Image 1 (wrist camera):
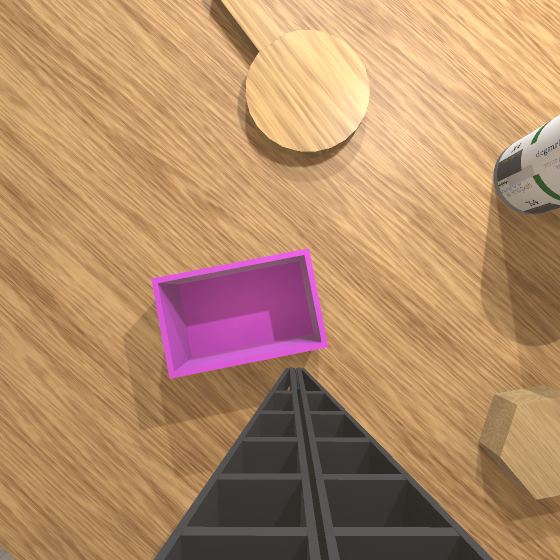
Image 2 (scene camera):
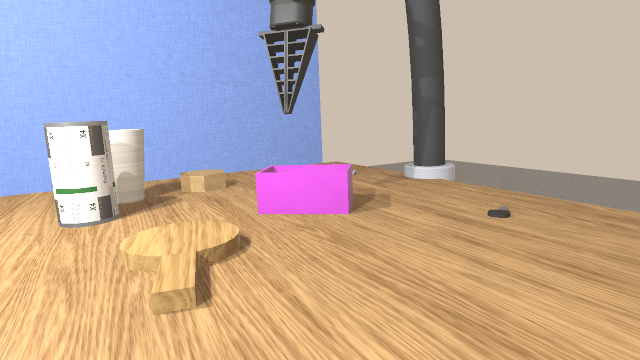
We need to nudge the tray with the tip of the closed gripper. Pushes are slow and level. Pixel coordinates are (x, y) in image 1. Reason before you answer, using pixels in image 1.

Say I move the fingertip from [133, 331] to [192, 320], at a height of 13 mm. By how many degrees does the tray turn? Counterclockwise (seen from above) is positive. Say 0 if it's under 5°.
Center of mass: [244, 310]
The line of the push goes through the center of mass.
That leaves almost no lever to turn it.
Answer: 0
